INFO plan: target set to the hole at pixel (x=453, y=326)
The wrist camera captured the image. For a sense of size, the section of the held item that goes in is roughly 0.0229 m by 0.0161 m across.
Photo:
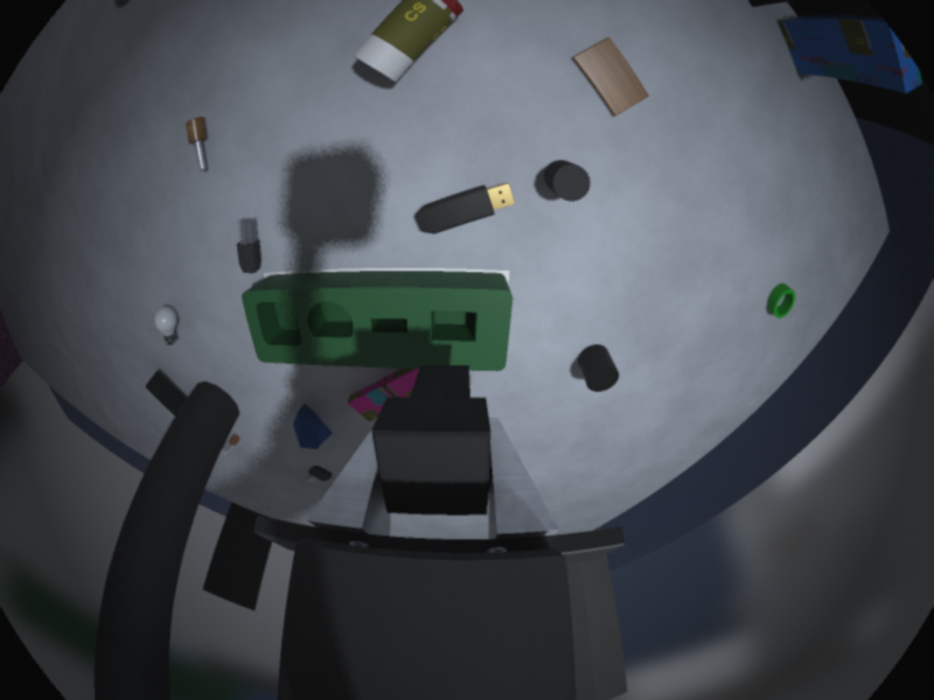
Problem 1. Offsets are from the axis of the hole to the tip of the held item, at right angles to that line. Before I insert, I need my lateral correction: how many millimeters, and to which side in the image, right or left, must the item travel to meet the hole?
2.0 mm, right
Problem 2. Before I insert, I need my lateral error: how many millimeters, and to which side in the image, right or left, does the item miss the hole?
2.0 mm, left
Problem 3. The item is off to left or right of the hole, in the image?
Left
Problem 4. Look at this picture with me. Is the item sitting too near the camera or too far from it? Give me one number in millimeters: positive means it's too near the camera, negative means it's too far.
-12.9 mm
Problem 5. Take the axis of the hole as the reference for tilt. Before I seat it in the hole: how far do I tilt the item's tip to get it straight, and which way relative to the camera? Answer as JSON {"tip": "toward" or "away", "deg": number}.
{"tip": "toward", "deg": 12}
